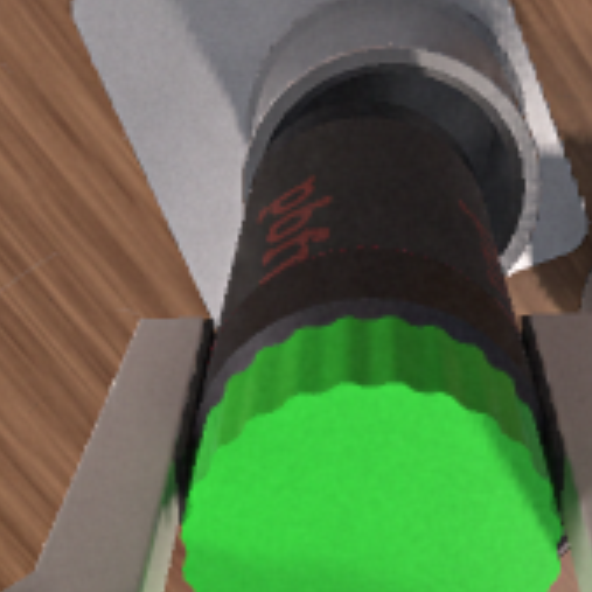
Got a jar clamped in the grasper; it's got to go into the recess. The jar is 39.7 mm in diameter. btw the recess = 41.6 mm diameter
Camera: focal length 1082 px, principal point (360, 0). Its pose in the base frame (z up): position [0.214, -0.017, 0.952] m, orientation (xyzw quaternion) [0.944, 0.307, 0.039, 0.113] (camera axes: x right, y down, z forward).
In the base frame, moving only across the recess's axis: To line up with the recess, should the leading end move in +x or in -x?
+x

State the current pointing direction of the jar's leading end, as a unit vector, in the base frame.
[0.00, 0.00, -1.00]

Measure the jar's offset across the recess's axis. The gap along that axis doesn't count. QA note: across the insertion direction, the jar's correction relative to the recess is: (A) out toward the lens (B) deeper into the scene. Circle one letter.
A

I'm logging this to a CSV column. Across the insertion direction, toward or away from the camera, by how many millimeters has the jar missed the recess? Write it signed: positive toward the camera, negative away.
-3

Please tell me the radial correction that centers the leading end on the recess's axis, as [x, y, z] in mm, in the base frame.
[2.1, 5.0, 0.0]

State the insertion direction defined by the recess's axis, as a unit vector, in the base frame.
[0.00, 0.00, -1.00]
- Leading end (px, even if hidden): (364, 206)
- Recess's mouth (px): (391, 190)
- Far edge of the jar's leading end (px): (369, 299)
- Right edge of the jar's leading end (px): (468, 201)
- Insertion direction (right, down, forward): [0.00, -0.24, 0.97]
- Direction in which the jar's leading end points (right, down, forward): [0.00, -0.24, 0.97]
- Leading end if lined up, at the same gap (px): (391, 190)
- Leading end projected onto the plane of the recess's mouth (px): (364, 205)
